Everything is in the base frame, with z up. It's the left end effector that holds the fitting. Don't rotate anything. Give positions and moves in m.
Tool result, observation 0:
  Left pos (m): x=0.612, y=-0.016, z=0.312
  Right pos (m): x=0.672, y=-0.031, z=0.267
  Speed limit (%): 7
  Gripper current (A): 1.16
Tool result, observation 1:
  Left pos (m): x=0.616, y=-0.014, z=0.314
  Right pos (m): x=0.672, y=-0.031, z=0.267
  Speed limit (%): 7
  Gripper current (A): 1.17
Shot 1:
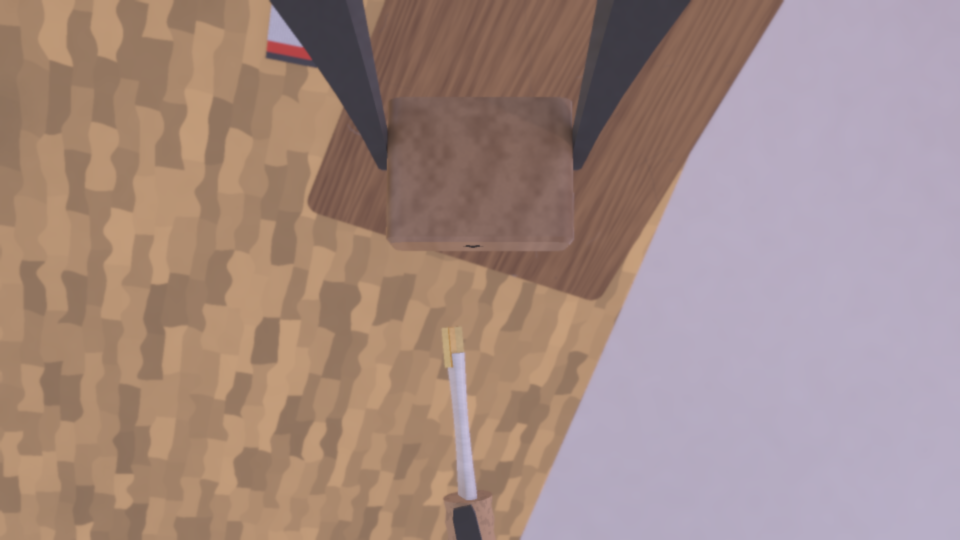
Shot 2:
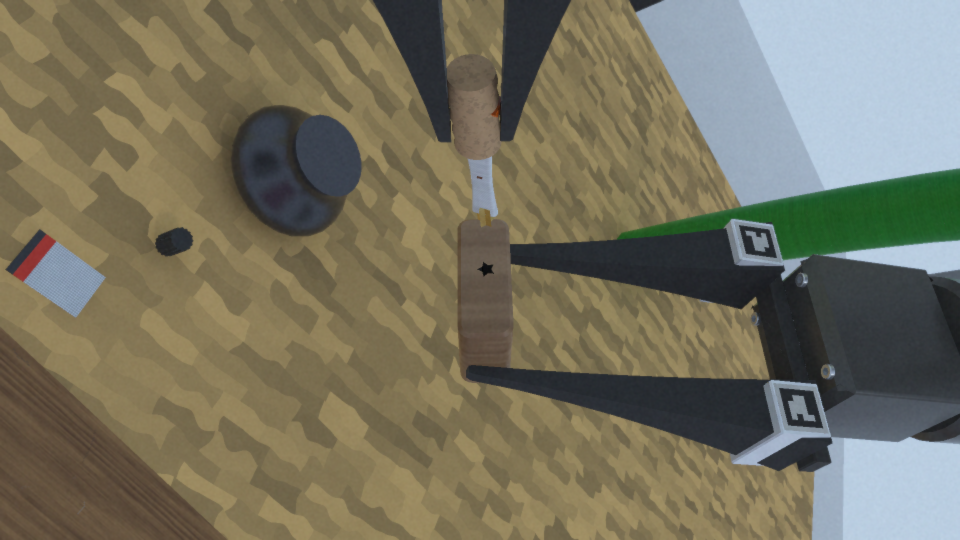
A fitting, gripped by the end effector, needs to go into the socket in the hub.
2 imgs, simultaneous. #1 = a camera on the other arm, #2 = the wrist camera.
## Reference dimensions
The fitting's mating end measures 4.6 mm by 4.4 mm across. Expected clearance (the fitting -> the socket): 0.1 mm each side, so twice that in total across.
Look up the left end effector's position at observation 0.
x=0.612, y=-0.016, z=0.312

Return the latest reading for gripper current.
1.17 A

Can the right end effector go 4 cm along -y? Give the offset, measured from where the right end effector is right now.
x=0.000, y=-0.040, z=0.000
